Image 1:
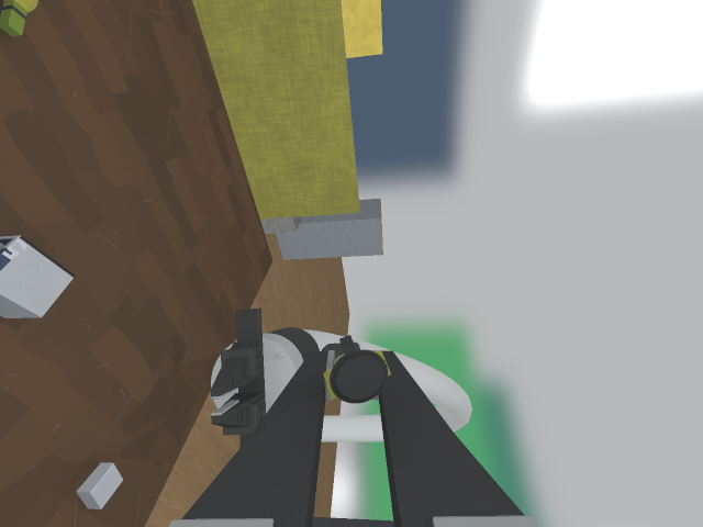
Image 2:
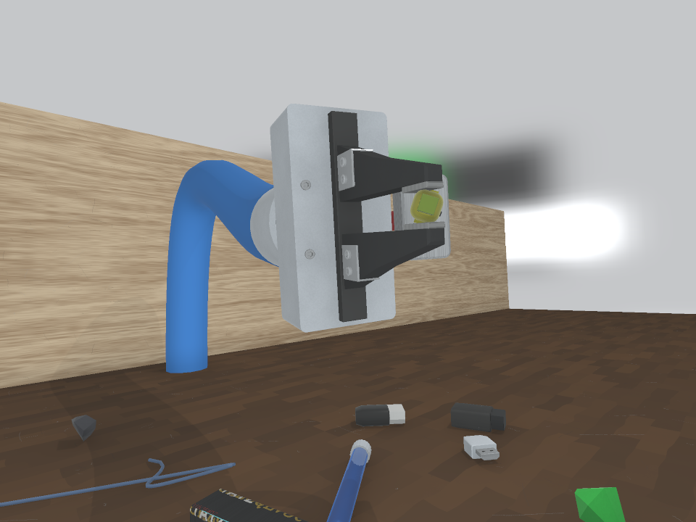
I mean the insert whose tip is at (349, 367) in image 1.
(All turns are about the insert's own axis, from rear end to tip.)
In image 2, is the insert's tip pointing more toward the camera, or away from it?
Toward
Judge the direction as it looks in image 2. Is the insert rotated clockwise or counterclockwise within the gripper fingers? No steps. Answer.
Clockwise
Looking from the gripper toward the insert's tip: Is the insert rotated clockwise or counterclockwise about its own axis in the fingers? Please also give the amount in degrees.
21° counterclockwise
